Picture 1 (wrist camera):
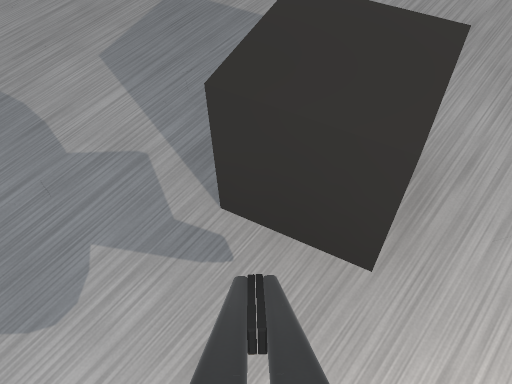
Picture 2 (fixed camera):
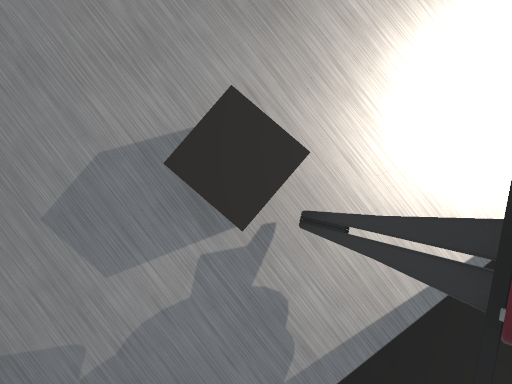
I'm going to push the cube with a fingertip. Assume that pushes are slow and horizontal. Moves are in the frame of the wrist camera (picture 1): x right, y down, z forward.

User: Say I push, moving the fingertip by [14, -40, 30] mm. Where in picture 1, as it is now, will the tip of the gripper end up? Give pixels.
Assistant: [294, 156]

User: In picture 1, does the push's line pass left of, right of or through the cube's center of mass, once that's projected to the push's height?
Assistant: Left of it

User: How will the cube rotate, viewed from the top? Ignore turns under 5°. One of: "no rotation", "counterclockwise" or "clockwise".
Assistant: clockwise

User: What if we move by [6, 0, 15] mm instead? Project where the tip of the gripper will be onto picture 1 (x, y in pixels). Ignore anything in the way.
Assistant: [275, 274]

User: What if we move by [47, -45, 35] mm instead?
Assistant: [382, 142]

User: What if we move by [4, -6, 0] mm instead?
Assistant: [268, 262]

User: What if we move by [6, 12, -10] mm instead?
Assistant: [277, 336]
